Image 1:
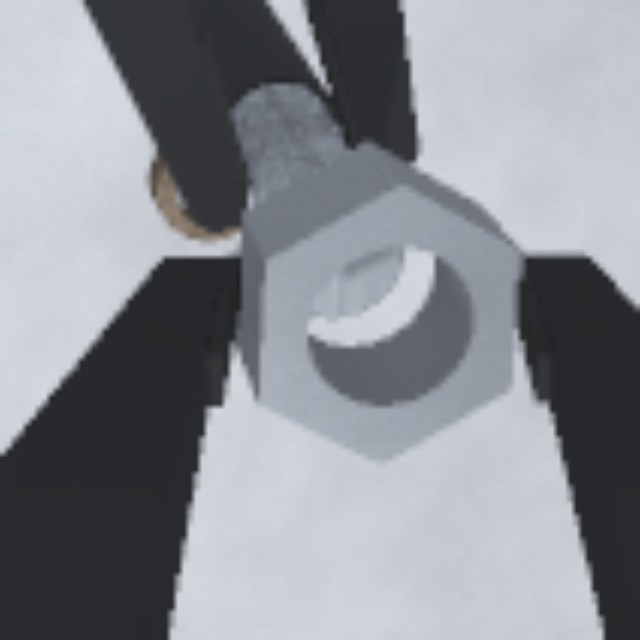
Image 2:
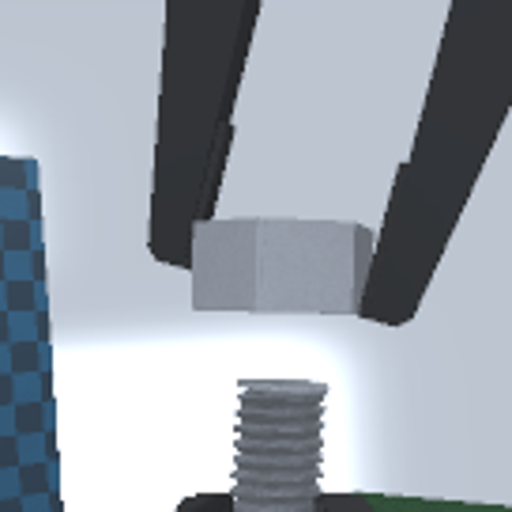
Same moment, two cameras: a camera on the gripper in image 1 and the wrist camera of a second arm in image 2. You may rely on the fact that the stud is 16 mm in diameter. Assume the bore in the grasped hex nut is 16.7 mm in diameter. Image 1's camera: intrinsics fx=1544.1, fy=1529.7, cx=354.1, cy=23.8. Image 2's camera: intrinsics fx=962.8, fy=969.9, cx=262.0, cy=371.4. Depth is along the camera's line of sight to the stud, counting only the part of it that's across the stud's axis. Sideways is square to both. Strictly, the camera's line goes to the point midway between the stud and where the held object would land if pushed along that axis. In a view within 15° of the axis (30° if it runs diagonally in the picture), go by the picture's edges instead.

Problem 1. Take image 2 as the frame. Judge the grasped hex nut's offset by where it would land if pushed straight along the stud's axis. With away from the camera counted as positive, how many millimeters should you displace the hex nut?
2.8 mm
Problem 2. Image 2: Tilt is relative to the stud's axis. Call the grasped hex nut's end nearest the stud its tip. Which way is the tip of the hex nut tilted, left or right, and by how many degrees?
Right, 2 degrees
